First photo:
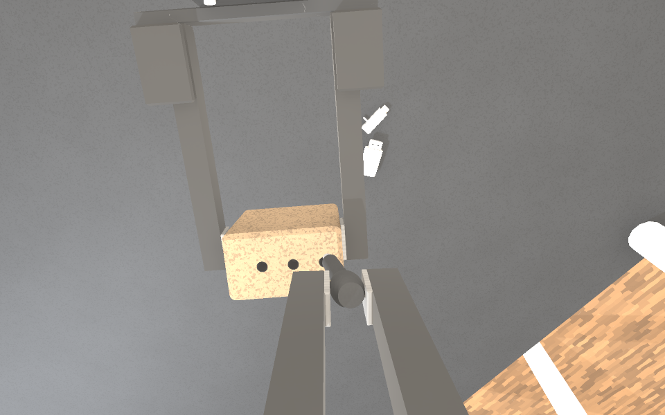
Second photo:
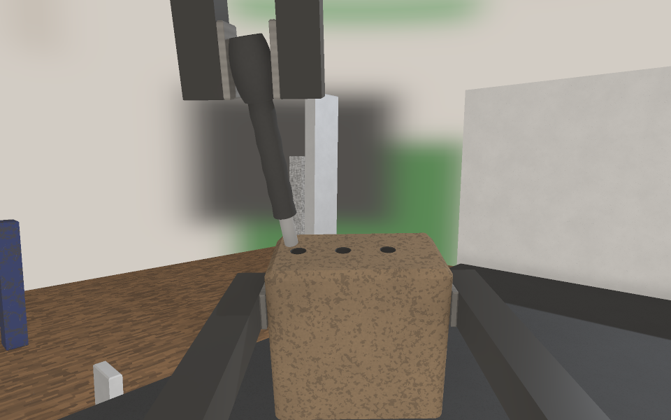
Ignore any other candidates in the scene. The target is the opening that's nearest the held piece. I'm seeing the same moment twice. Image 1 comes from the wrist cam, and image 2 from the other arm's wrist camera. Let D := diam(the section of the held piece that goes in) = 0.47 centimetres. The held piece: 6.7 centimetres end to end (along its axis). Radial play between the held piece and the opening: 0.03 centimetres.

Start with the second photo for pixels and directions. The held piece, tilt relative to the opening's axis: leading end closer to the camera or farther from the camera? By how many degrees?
farther, 7 deg
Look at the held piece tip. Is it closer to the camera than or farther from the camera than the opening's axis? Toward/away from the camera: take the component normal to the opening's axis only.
closer
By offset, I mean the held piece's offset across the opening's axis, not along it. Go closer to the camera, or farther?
Farther.
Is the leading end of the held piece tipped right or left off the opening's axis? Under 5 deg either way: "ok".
right
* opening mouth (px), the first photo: (324, 262)
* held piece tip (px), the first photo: (327, 257)
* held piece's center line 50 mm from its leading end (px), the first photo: (343, 282)
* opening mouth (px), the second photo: (298, 250)
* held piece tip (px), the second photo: (291, 243)
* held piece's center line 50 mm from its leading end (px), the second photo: (259, 99)
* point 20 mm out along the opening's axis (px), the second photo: (295, 197)
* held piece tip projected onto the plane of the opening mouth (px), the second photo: (292, 255)
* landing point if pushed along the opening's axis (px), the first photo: (327, 254)
